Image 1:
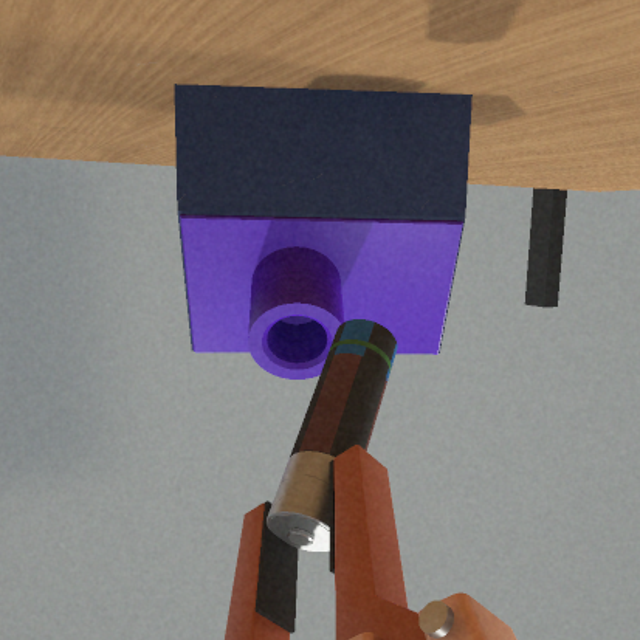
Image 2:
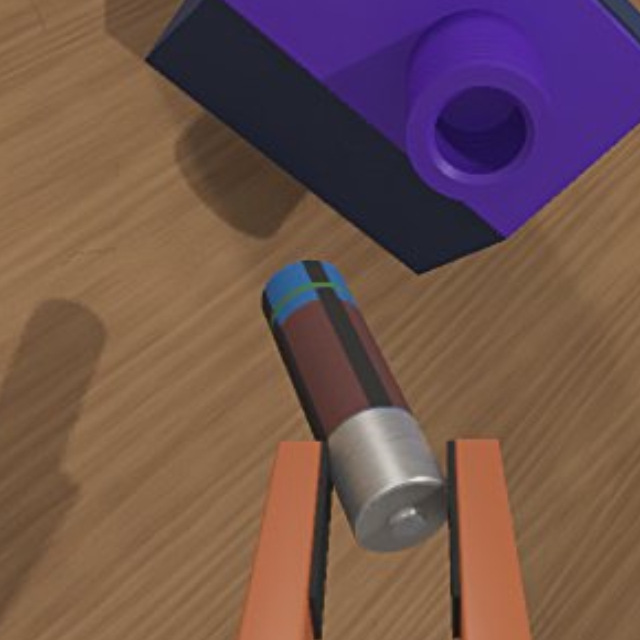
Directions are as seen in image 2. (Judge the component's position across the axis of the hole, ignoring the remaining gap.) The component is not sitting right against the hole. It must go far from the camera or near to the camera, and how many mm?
Near to the camera, by 12 mm.
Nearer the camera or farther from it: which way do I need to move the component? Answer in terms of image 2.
Nearer the camera.
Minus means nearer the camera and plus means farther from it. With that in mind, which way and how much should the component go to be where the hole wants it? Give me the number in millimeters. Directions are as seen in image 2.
-12 mm
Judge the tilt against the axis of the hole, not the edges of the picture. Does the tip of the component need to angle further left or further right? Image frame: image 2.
Further right
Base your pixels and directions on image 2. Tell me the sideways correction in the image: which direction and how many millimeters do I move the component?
Right, 31 mm
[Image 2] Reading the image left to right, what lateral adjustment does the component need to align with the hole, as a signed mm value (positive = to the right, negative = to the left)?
+31 mm
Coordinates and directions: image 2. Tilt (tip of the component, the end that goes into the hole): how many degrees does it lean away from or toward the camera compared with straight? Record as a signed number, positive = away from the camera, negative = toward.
-4°
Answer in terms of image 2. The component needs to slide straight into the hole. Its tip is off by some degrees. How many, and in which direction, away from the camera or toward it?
4 degrees, toward the camera.
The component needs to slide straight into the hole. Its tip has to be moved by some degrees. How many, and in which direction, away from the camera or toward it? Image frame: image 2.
4 degrees, away from the camera.
